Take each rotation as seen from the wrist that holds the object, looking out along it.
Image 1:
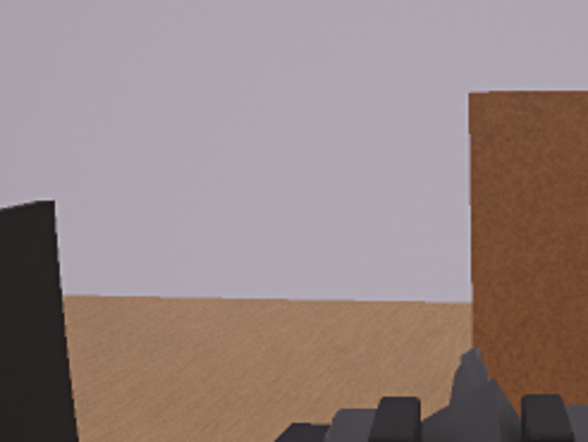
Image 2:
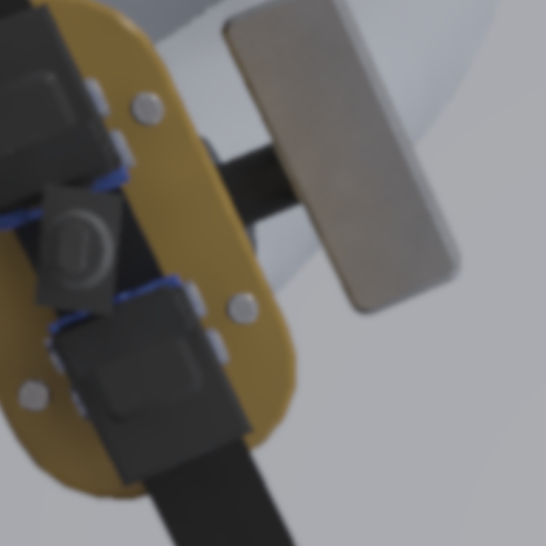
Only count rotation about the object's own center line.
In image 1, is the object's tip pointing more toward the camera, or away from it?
Away

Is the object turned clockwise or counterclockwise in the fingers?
Counterclockwise

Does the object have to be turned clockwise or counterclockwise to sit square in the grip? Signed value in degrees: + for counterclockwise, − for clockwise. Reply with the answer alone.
-31
